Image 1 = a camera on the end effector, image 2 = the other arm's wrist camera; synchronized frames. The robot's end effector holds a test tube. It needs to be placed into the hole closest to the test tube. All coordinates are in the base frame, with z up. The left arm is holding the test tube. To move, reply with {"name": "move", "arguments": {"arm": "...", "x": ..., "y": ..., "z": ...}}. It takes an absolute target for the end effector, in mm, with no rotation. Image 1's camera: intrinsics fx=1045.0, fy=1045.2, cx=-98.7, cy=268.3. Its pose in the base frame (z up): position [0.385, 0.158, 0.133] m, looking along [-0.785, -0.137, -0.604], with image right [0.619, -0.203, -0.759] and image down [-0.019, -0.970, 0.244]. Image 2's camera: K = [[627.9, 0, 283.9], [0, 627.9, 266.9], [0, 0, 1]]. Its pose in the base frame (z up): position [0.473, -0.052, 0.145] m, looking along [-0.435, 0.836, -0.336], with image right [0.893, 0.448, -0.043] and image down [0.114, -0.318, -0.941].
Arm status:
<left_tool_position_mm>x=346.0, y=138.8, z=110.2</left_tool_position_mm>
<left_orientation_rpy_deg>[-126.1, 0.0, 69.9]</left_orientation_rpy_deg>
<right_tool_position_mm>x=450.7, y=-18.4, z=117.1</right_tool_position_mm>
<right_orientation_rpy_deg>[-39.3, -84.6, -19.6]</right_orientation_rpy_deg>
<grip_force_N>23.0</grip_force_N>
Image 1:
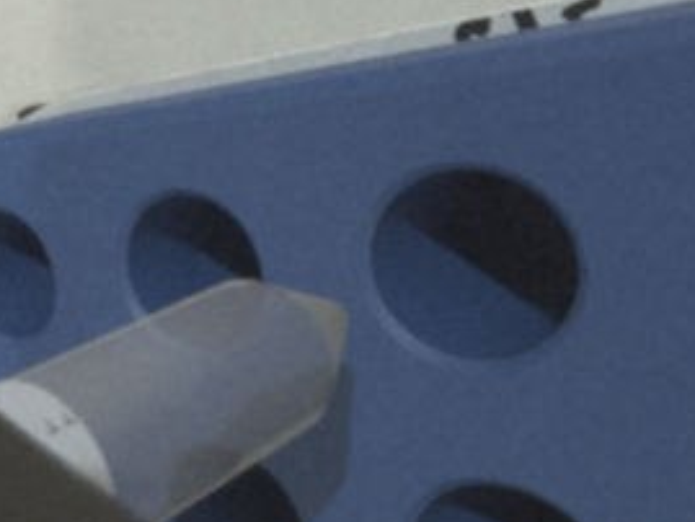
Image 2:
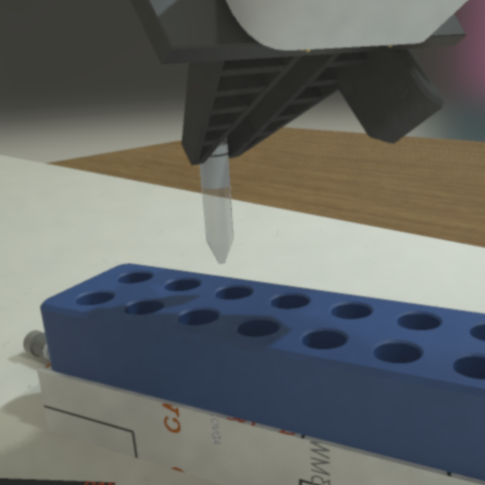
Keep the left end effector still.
{"name": "move", "arguments": {"arm": "left", "x": 346.0, "y": 138.8, "z": 110.2}}
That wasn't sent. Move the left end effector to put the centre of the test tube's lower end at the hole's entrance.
{"name": "move", "arguments": {"arm": "left", "x": 350.0, "y": 139.3, "z": 98.6}}
